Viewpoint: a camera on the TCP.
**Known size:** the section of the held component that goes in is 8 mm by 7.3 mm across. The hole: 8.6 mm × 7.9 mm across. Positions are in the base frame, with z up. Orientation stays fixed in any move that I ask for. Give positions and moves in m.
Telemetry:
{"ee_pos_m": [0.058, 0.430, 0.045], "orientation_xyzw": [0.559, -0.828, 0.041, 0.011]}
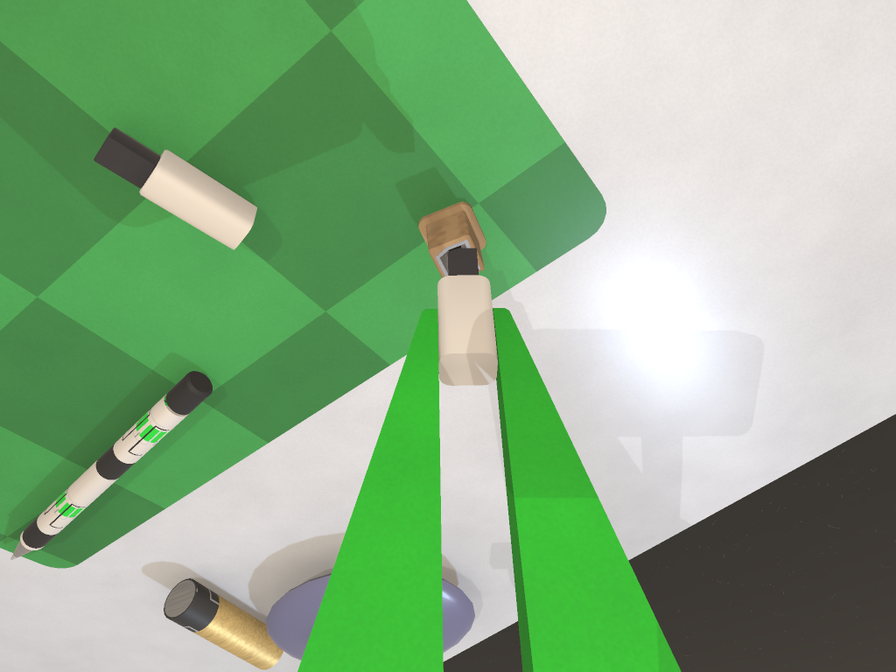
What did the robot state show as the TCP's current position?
[0.058, 0.430, 0.045]

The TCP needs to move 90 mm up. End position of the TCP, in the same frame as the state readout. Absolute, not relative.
[0.058, 0.430, 0.135]
